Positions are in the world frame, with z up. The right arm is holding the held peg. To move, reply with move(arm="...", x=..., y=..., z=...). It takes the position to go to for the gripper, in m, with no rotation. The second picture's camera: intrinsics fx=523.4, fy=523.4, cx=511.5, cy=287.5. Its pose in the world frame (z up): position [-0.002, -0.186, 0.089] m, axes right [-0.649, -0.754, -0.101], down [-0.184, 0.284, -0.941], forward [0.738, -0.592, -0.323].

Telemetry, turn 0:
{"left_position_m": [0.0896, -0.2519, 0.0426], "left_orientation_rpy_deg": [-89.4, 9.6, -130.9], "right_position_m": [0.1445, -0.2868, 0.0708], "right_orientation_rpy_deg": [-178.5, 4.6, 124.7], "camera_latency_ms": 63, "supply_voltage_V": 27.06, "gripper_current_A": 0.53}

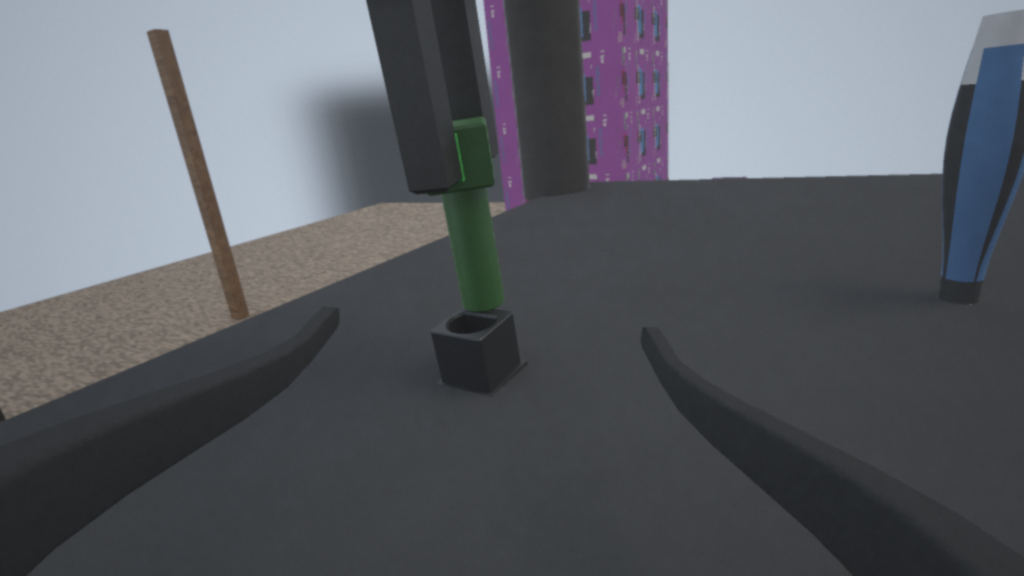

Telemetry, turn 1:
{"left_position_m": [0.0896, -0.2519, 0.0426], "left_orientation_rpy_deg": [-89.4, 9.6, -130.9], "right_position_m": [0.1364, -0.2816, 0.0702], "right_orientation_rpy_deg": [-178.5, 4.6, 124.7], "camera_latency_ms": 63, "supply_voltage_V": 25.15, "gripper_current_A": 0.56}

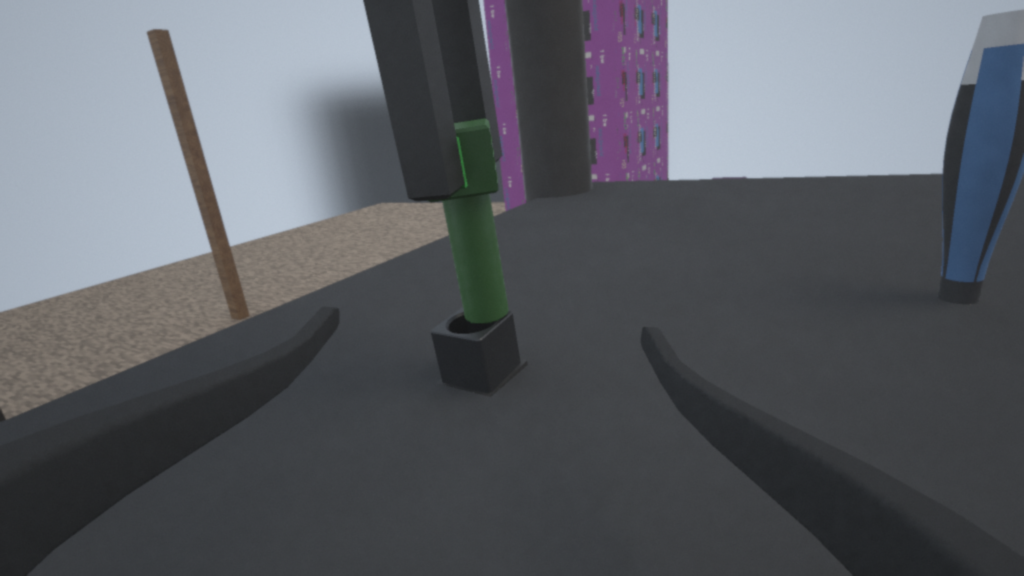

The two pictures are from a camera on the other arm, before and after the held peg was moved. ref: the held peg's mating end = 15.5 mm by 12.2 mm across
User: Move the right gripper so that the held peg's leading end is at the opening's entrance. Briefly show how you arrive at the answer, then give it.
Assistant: Now at [0.1364, -0.2816, 0.0702]
Move by [0.0012, 0.0059, -0.0009]
x: 0.1364 + 0.0012 = 0.1376
y: -0.2816 + 0.0059 = -0.2757
z: 0.0702 - 0.0009 = 0.0693
Answer: move(arm="right", x=0.1376, y=-0.2757, z=0.0693)

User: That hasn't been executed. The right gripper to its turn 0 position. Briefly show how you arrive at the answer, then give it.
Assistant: Now at [0.1364, -0.2816, 0.0702]
Move by [0.0081, -0.0052, 0.0006]
x: 0.1364 + 0.0081 = 0.1445
y: -0.2816 - 0.0052 = -0.2868
z: 0.0702 + 0.0006 = 0.0708
Answer: move(arm="right", x=0.1445, y=-0.2868, z=0.0708)

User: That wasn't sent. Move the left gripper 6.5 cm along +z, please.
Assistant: move(arm="left", x=0.0896, y=-0.2519, z=0.1076)
